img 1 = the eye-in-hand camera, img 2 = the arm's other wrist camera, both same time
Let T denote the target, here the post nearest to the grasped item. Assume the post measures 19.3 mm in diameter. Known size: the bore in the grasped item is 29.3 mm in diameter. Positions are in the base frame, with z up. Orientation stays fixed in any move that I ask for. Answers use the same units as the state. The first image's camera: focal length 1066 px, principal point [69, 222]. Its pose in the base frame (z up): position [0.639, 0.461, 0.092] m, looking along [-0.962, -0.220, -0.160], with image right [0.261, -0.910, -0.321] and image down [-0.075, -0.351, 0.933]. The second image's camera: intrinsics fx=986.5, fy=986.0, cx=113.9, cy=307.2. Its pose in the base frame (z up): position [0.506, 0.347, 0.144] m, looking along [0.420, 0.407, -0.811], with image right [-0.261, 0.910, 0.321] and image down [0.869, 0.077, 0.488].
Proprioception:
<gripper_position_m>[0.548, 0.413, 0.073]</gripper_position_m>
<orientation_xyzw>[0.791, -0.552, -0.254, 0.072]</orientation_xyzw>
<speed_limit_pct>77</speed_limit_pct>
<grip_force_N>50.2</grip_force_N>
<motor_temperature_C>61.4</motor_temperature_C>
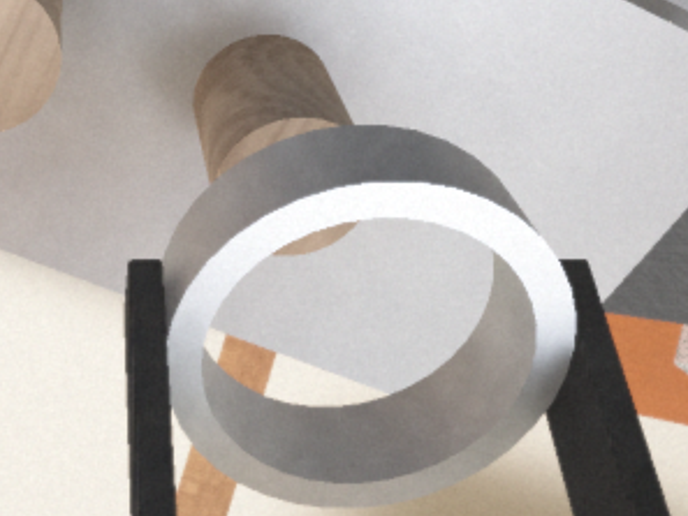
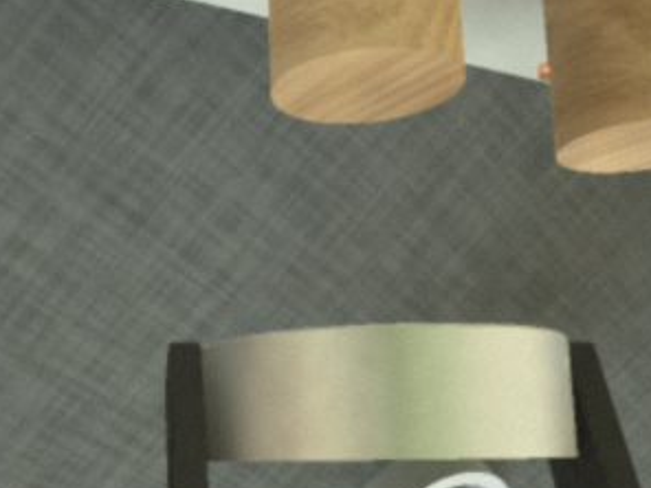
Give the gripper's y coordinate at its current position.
0.413 m
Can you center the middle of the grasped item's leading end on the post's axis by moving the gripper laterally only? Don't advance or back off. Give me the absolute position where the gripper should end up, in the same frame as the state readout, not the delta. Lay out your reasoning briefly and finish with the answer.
Now at [0.548, 0.413, 0.073]
Move by [-0.002, -0.002, 0.003]
x: 0.548 - 0.002 = 0.546
y: 0.413 - 0.002 = 0.411
z: 0.073 + 0.003 = 0.076
Answer: [0.546, 0.411, 0.076]
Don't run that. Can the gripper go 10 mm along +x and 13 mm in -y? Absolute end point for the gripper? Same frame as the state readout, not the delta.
[0.558, 0.400, 0.073]
